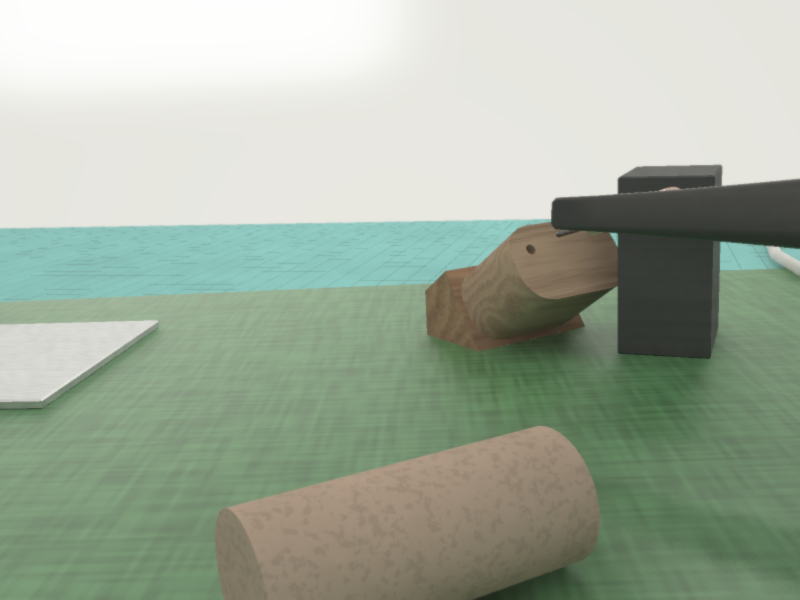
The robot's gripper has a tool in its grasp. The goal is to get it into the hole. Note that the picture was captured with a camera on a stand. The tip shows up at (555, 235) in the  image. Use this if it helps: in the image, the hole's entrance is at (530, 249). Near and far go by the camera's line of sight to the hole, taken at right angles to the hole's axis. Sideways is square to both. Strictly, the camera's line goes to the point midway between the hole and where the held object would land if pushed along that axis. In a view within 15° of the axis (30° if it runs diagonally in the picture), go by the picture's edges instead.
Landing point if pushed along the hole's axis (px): (538, 250)
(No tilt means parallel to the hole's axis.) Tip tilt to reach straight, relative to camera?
27.9° toward the camera.
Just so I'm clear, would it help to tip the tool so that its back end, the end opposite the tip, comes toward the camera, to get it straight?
No
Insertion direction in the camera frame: [-0.41, 0.43, 0.81]
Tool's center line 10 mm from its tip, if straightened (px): (572, 220)
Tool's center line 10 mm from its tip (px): (566, 232)
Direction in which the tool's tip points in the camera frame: [-0.16, 0.03, 0.99]
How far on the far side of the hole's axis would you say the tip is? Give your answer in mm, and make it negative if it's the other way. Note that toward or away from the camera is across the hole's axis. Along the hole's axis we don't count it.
2.6
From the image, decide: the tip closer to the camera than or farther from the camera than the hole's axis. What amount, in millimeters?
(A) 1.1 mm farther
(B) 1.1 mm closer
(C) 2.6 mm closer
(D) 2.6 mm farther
D
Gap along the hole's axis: 11.0 mm
